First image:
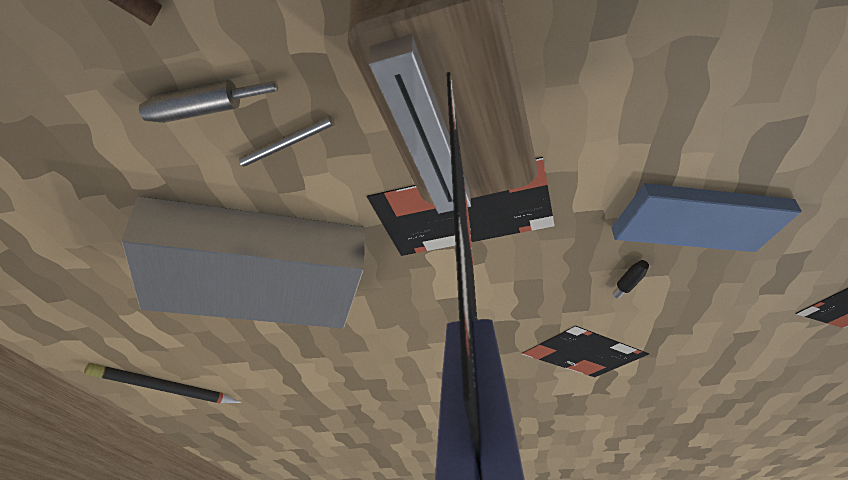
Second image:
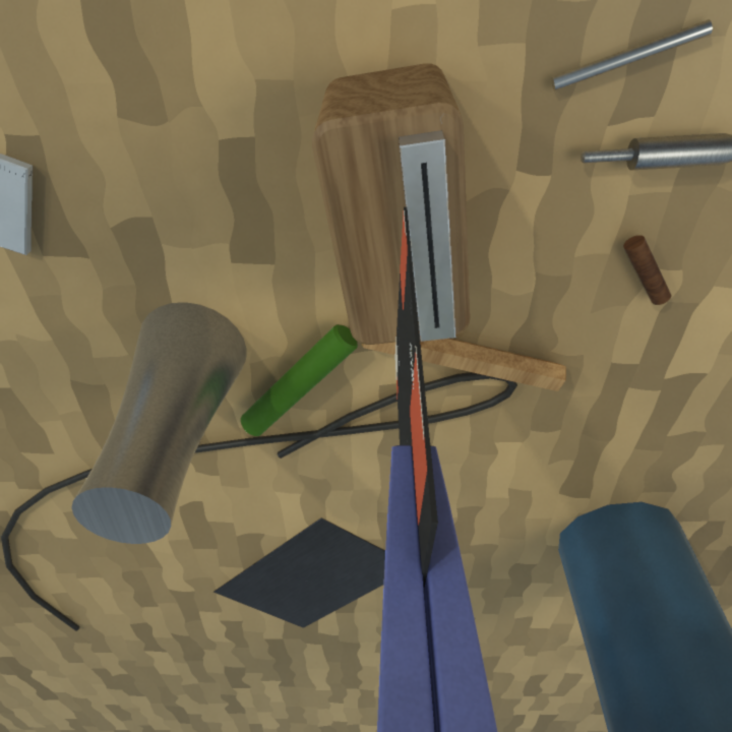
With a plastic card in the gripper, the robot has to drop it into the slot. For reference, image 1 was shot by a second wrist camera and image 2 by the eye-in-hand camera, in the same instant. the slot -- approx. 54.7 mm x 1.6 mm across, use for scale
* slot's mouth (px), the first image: [427, 146]
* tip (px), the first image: [459, 158]
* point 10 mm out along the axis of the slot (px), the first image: [428, 170]
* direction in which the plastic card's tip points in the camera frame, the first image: [0.00, -0.73, 0.68]
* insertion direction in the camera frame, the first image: [-0.03, -0.81, 0.59]
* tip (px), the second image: [400, 290]
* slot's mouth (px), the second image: [431, 254]
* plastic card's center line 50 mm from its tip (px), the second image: [409, 431]
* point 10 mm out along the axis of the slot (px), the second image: [433, 271]
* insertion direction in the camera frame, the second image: [0.01, -0.64, 0.77]
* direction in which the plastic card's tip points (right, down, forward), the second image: [0.00, -0.73, 0.68]
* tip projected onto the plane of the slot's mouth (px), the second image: [398, 269]
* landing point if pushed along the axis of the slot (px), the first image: [456, 128]
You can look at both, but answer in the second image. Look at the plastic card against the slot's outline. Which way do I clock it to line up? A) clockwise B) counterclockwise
B
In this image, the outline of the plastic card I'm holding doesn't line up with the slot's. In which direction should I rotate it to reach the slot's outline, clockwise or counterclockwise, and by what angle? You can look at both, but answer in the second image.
Counterclockwise, 9°.
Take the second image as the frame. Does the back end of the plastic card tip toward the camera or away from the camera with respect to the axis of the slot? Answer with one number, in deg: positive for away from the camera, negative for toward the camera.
7
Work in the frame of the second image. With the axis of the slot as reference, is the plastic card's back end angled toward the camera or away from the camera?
away
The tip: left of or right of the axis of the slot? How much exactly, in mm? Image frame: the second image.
left, 10.1 mm
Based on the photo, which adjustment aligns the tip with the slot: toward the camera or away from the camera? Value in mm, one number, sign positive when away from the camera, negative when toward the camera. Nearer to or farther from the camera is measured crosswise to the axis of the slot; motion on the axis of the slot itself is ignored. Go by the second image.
-3.9
